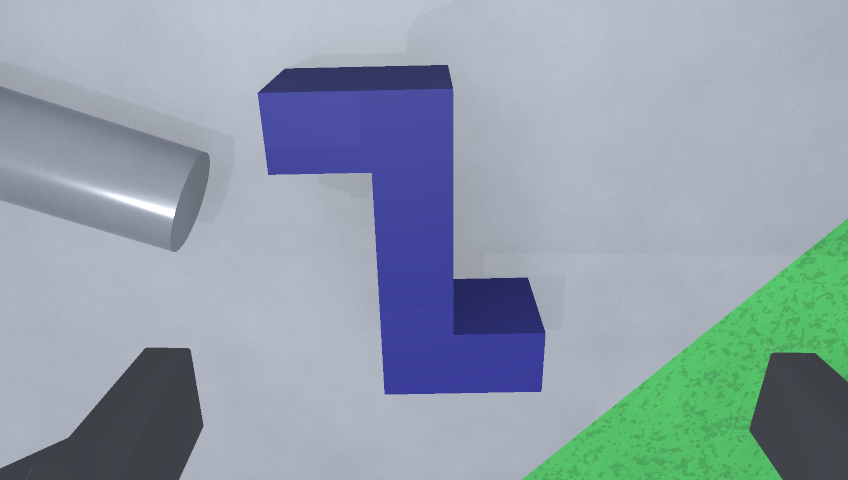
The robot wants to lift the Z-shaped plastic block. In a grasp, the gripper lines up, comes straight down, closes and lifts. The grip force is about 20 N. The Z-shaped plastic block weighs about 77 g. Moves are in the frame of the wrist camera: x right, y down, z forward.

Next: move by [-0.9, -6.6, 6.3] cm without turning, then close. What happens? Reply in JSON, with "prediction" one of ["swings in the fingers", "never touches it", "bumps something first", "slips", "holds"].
{"prediction": "holds"}

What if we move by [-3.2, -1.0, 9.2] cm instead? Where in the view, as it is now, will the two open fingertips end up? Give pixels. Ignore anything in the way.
[199, 286] and [497, 288]

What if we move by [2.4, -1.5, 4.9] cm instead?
[372, 280] and [754, 283]

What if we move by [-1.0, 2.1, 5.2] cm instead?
[232, 425] and [607, 428]

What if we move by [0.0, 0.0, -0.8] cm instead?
[179, 401] and [785, 405]

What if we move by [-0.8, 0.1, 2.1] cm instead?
[194, 368] and [661, 372]

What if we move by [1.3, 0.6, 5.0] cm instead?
[326, 364] and [704, 367]

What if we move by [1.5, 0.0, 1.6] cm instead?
[306, 369] and [794, 373]
